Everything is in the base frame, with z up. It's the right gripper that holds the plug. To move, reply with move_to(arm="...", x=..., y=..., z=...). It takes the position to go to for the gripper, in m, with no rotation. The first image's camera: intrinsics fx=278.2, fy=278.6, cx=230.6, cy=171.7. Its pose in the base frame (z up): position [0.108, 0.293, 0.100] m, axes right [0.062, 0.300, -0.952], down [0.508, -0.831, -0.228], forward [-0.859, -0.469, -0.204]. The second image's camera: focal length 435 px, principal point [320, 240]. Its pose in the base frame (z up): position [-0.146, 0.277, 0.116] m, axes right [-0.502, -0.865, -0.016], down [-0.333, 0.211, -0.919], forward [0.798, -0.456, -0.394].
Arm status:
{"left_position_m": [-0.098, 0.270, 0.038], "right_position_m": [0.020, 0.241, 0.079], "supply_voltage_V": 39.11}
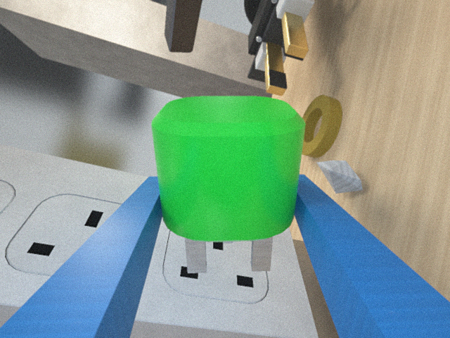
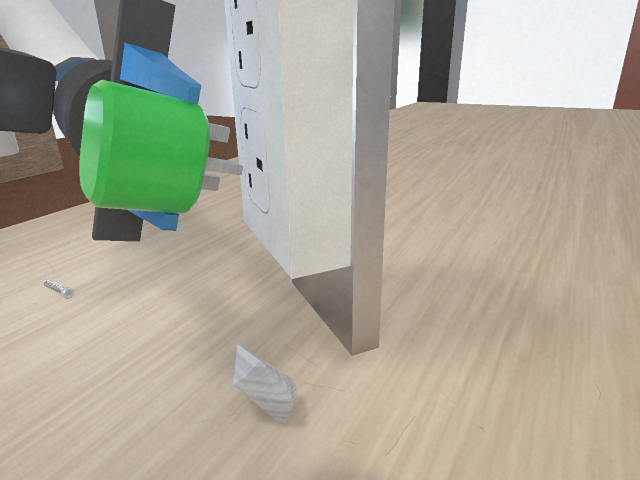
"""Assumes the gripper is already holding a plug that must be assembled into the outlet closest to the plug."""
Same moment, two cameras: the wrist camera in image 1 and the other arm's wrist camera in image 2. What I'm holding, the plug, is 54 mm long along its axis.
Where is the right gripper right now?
[0.020, 0.241, 0.079]
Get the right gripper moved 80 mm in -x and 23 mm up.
move_to(arm="right", x=-0.060, y=0.241, z=0.102)
